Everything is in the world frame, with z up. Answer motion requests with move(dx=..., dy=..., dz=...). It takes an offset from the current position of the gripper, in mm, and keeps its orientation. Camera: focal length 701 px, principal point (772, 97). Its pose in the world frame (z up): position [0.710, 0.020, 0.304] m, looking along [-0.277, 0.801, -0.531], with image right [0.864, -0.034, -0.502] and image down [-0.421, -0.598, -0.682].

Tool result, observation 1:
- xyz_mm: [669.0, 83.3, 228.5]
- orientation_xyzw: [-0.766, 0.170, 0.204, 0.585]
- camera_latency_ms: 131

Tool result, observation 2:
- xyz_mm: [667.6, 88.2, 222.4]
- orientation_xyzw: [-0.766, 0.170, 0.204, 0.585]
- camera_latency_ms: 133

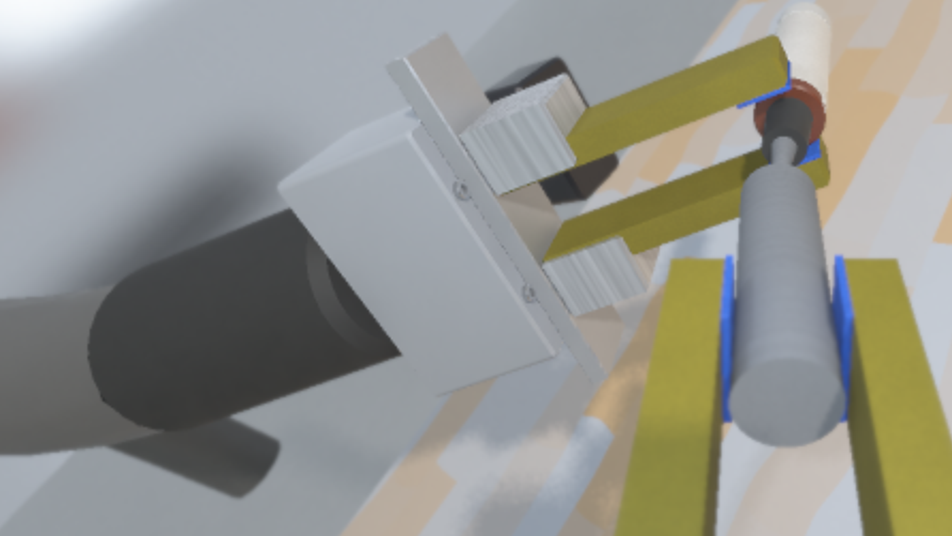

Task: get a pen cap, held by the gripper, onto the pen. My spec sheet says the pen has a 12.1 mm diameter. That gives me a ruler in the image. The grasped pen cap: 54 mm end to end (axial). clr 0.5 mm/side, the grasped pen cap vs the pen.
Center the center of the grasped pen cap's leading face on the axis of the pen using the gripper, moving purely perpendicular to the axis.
move(dx=-1.1, dy=-0.1, dz=-0.5)
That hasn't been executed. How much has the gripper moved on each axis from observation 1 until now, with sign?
[-1.4, 4.9, -6.1]
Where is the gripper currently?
[667.6, 88.2, 222.4]
